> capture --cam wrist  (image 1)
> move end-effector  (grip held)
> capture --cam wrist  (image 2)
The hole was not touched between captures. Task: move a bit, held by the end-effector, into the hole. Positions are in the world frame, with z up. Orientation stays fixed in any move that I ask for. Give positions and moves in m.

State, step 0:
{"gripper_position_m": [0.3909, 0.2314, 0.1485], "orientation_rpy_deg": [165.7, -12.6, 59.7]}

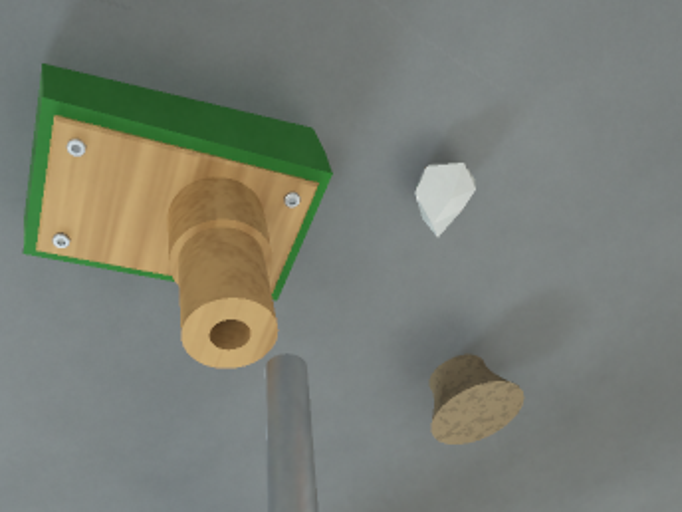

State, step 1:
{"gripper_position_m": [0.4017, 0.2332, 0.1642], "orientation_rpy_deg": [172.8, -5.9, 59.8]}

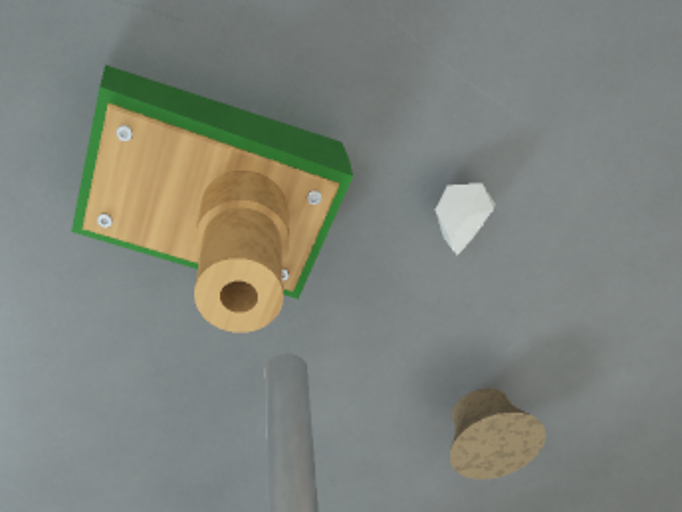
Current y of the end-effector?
0.2332
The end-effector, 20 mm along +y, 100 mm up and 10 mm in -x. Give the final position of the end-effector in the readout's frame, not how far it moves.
[0.3917, 0.2532, 0.2642]
